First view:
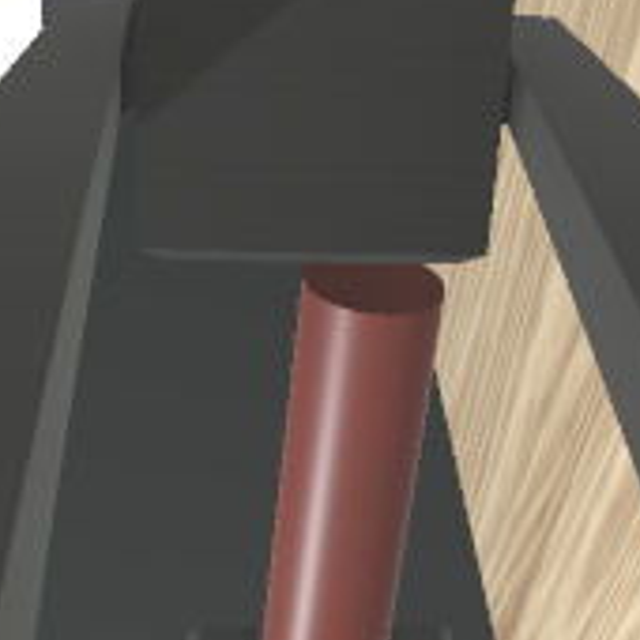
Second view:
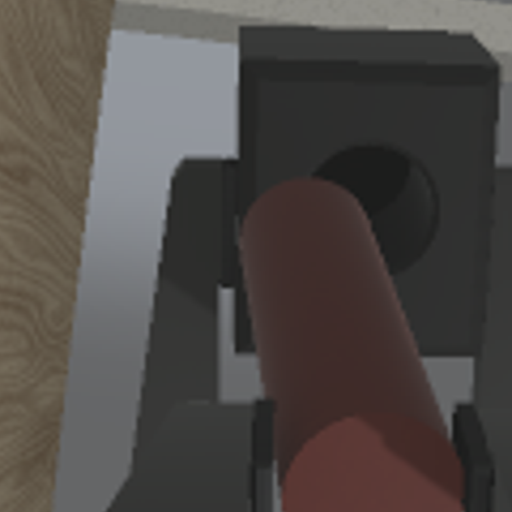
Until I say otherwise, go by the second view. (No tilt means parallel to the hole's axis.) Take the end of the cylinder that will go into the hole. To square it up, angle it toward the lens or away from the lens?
Away from the lens
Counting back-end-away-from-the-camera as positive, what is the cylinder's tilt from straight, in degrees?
4 degrees
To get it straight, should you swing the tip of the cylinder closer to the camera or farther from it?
farther
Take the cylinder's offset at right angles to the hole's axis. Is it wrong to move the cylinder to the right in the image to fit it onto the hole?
No
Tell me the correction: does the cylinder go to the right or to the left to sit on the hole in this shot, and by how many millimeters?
To the right, 7.2 millimeters
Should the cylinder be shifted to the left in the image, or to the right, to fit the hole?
It should be shifted to the right.
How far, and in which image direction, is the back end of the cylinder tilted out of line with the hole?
2° to the right
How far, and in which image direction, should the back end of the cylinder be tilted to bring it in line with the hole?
2° to the left
